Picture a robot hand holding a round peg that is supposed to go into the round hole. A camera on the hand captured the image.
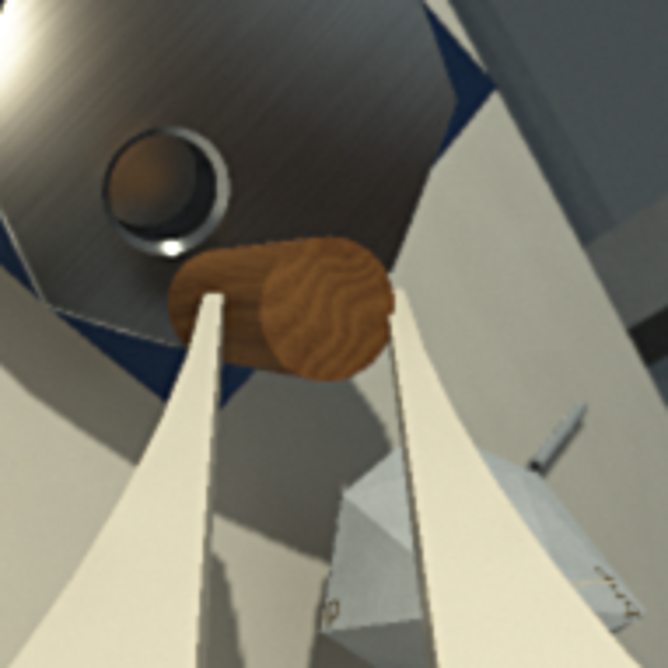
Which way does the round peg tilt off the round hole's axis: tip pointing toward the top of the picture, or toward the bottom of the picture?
down
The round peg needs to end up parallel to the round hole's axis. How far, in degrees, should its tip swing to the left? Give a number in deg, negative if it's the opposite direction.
-1
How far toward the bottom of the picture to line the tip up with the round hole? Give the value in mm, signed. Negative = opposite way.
-19.1
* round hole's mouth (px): [166, 191]
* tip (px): [222, 305]
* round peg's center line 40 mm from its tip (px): [315, 308]
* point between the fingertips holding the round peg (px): [304, 299]
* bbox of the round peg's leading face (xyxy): [167, 249, 275, 360]
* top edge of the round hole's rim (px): [165, 135]
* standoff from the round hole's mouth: 11.6 mm
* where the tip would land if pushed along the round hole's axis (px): [202, 286]
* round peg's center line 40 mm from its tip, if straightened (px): [314, 387]
